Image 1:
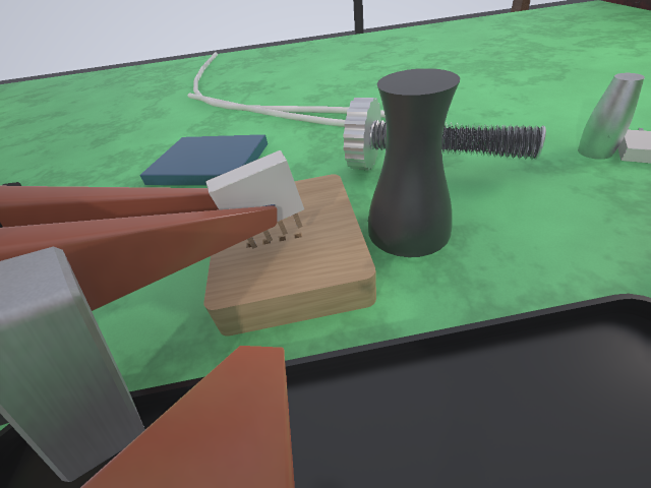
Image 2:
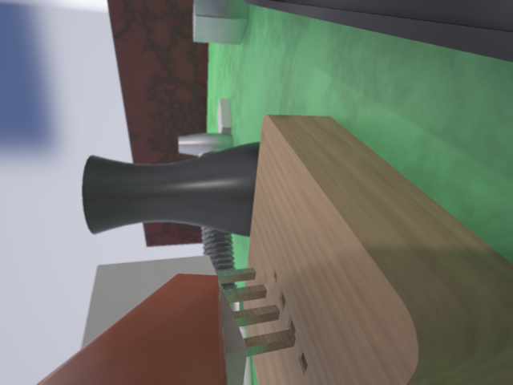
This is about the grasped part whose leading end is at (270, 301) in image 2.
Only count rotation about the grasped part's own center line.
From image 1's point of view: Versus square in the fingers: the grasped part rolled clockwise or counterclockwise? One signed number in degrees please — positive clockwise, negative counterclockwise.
9
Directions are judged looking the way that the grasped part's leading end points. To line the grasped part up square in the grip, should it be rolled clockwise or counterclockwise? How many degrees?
9 deg counterclockwise
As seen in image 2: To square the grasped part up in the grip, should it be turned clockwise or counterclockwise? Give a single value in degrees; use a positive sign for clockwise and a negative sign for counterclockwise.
-9
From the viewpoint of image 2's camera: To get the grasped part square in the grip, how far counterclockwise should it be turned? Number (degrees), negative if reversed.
9
